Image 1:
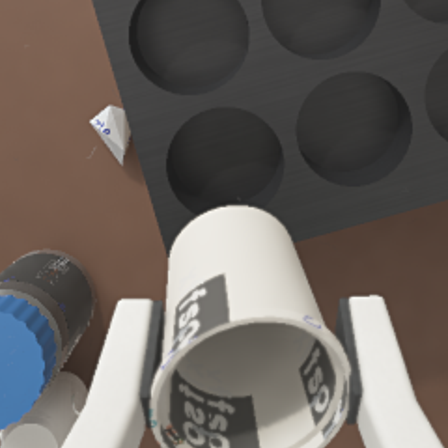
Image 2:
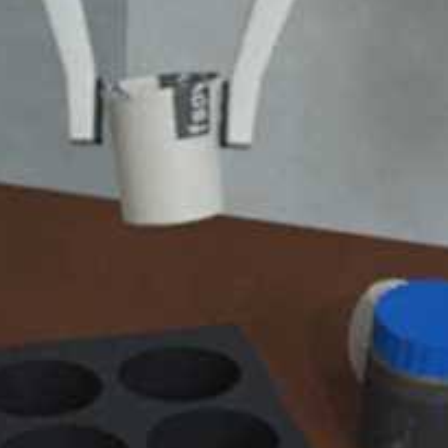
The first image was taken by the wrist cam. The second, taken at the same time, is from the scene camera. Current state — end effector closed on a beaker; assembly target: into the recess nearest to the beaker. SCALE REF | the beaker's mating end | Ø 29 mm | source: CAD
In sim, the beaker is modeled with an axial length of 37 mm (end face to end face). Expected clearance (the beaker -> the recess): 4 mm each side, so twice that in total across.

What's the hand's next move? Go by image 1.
Tilt the beaker's tail end 6.2 degrees to the left and 10.1 degrees nearer to the camera, pivoting on its leading end. Shift the beaker 7.7 mm nearer to the camera. Then guide it straight in.
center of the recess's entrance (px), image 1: (225, 165)
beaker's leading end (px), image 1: (232, 261)
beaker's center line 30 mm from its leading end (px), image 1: (248, 366)
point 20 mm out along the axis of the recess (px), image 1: (224, 187)
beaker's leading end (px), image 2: (173, 213)
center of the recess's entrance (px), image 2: (179, 373)
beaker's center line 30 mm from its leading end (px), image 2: (163, 108)
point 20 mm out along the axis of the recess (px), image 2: (179, 312)
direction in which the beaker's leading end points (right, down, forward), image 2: [0.12, 0.93, 0.34]
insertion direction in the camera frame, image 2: [0.04, 0.86, 0.51]
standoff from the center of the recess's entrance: 47.9 mm
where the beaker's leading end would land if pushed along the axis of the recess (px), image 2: (172, 361)
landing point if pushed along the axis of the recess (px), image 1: (232, 188)
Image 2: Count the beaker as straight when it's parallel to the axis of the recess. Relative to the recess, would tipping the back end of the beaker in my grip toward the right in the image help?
Yes
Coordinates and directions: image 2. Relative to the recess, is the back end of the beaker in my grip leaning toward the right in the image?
No
